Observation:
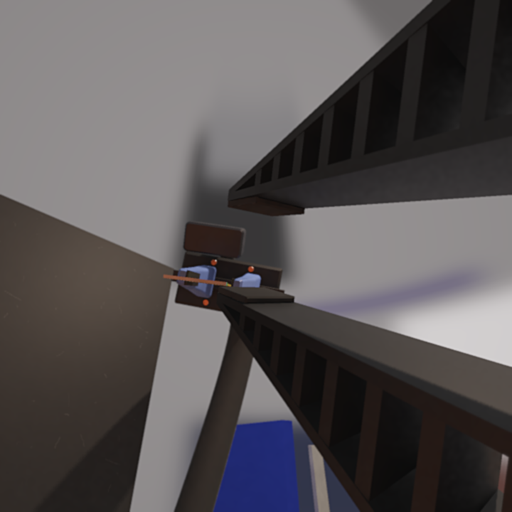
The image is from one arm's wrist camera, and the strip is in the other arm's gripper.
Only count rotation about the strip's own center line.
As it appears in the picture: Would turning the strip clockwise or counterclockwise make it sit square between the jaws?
clockwise

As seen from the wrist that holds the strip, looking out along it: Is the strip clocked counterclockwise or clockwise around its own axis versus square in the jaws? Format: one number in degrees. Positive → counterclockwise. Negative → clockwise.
-3

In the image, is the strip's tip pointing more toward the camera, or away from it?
toward

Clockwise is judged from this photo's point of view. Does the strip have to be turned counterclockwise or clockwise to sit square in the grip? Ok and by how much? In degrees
clockwise, 3 degrees

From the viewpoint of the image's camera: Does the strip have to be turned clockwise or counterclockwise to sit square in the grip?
clockwise
